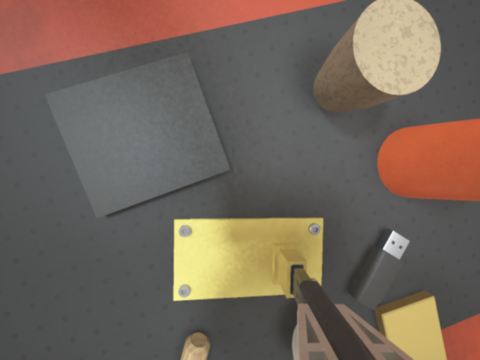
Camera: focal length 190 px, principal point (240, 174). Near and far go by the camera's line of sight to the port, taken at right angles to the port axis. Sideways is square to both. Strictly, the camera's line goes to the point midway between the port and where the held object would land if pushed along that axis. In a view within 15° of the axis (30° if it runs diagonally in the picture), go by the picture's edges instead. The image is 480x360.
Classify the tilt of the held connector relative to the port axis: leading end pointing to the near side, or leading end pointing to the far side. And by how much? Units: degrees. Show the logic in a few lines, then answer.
Leading end at (298, 281)
30 mm back along its center line: (332, 343)
If it were straight, that would be at (342, 344)
The difference has a component of 6.6 px to the near side
At about 3.24 px/mm, that's 6.6 / 3.24 = 2.0 mm
Its tail end leans asin(2.0 / 30) = 4° that way, so its leading end points to the far side
Answer: 4° to the far side
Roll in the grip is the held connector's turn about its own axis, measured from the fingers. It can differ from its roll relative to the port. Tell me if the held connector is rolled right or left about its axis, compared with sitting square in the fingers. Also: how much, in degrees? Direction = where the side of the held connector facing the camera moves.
0°
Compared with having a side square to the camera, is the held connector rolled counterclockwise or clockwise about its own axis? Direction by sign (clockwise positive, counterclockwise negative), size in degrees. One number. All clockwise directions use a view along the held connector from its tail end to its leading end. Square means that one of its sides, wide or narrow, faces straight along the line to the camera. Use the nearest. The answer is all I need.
+30
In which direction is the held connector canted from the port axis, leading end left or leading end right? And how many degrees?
4° right
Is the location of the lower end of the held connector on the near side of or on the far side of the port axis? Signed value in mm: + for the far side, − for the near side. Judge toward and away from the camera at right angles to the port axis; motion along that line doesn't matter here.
0.0
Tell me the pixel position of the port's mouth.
(296, 279)
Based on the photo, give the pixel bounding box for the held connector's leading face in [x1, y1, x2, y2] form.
[293, 268, 303, 295]
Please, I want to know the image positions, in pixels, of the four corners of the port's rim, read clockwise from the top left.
(291, 265), (302, 265), (301, 292), (290, 293)
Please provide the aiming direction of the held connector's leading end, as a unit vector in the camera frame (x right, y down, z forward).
[-0.01, -0.01, 1.00]
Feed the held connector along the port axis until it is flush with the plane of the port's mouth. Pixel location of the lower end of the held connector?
(296, 279)
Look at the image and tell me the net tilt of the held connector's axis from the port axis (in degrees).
6
